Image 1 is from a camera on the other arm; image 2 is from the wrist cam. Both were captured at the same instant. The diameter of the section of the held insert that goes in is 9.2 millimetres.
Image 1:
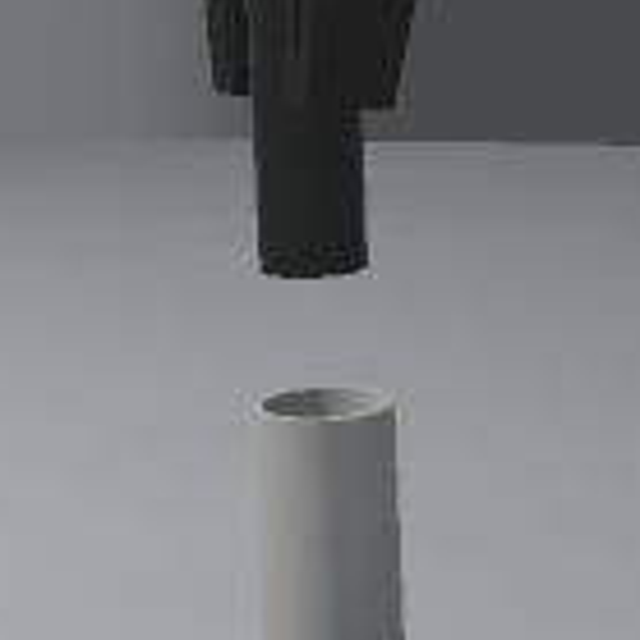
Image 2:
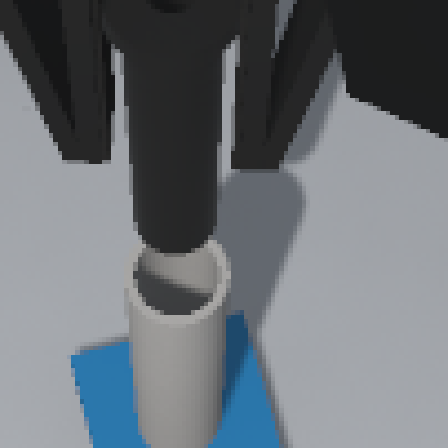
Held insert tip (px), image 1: (313, 268)
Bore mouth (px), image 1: (321, 402)
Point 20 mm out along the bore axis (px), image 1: (310, 174)
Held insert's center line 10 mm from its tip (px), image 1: (308, 152)
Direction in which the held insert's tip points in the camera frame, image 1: [0.03, 0.97, 0.24]
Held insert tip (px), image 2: (175, 215)
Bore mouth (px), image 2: (176, 275)
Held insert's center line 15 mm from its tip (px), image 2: (174, 122)
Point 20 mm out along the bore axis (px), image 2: (174, 167)
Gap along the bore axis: 12 mm
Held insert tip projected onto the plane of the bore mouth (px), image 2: (176, 275)
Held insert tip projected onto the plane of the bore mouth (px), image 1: (320, 402)
